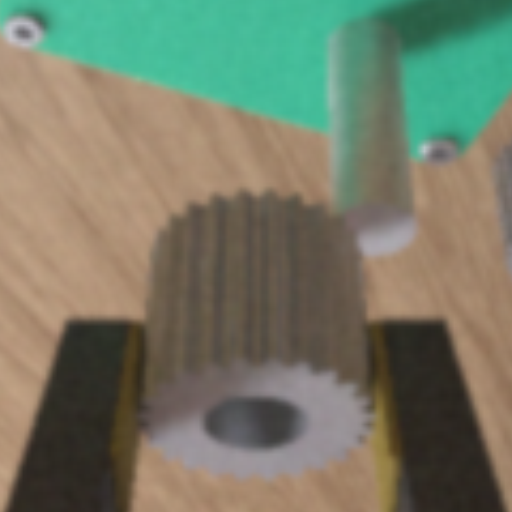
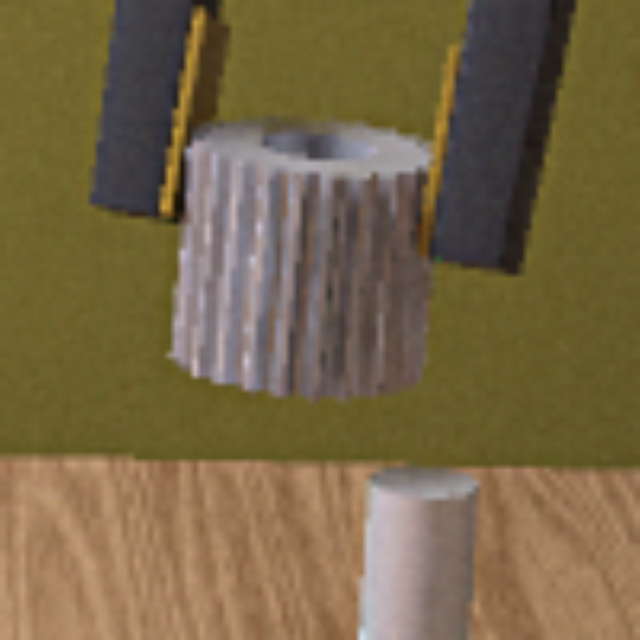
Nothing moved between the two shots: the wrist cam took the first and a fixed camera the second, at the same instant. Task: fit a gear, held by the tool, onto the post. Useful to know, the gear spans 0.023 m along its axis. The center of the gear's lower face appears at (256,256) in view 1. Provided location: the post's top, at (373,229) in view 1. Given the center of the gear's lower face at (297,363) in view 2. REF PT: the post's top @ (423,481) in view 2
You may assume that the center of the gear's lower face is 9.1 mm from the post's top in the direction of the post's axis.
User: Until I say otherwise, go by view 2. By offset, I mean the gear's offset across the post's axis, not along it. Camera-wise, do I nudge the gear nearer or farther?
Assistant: nearer
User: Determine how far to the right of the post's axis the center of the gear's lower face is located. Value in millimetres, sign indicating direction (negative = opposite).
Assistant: -13.9
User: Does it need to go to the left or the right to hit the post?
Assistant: right
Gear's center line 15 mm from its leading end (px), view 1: (256,360)
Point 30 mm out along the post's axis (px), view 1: (384,435)
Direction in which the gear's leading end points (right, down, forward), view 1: [0.00, -0.70, 0.72]
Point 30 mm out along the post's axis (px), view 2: (440,194)
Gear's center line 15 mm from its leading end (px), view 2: (310,222)
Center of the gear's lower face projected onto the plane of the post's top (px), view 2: (291,449)
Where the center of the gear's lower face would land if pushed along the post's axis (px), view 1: (258,200)
